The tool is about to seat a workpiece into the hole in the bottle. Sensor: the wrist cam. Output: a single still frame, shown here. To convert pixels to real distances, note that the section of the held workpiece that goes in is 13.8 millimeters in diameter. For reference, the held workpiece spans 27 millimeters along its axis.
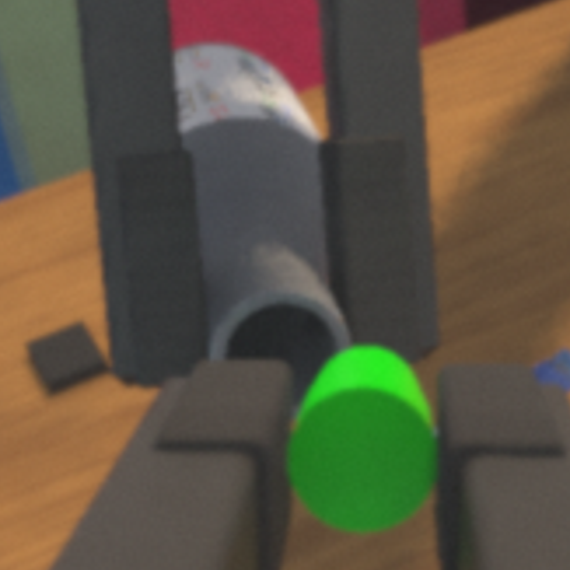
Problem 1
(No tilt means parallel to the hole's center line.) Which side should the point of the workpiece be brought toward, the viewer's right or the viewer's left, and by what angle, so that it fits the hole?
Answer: The viewer's left, 6°
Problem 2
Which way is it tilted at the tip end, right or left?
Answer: right
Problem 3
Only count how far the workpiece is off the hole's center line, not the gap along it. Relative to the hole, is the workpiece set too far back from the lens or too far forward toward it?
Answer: Too far forward toward the lens, 1.5 mm.
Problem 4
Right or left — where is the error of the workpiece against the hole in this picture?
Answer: Right
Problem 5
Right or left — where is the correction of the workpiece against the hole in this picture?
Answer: Left
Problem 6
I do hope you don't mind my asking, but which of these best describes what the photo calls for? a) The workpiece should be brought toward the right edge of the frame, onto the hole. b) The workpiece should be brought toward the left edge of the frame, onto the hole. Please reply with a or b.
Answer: b
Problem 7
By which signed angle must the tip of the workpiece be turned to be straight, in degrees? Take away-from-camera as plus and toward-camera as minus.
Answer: -10°
